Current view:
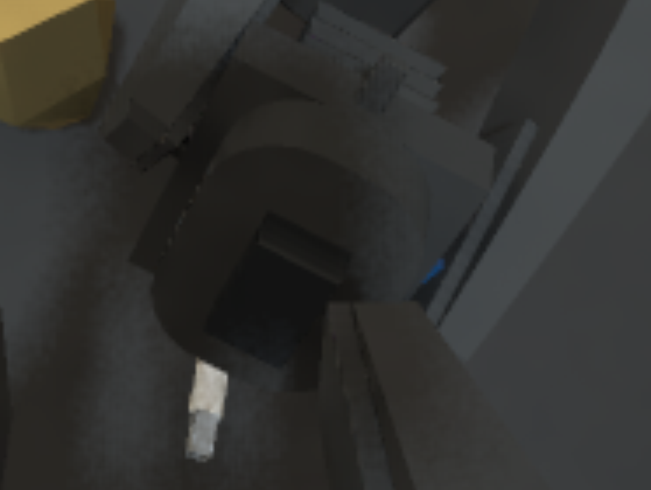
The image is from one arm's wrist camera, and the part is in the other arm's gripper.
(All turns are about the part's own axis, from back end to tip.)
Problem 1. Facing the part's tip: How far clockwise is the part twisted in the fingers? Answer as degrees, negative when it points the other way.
-13
